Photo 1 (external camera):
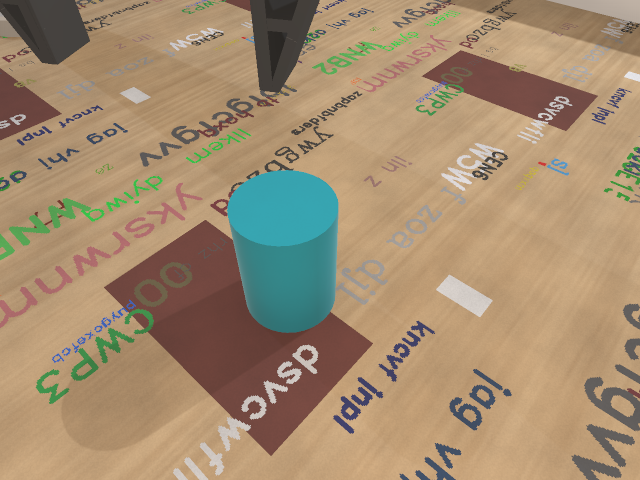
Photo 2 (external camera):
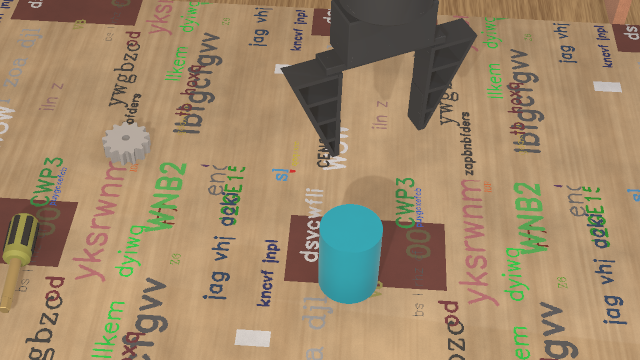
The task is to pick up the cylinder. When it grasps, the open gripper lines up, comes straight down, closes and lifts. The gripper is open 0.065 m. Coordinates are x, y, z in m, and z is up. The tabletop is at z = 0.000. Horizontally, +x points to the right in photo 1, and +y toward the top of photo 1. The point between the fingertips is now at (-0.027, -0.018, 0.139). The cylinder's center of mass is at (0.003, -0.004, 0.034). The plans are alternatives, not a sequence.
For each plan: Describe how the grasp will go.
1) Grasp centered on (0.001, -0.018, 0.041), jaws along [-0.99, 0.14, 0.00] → It's held firmly, and lifts cleanly.
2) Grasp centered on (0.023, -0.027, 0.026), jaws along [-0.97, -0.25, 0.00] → It slips out as the fingers close.
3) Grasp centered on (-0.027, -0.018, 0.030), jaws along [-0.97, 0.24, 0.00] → A finger hits the cylinder on the way in.
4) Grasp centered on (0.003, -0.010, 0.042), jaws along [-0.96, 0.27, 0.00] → It's held firmly, and lifts cleanly.
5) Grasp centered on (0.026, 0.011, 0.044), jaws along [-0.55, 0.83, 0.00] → It slips out as the fingers close.
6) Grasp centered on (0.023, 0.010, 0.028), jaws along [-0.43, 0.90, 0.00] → It slips out as the fingers close.
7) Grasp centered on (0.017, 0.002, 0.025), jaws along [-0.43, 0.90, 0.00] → It's held firmly, and lifts cleanly.
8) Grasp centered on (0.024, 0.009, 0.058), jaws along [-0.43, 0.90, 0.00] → It slips out as the fingers close.
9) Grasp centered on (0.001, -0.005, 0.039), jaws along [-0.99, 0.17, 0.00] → It's held firmly, and lifts cleanly.
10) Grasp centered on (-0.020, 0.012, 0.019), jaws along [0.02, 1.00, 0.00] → A finger hits the cylinder on the way in.
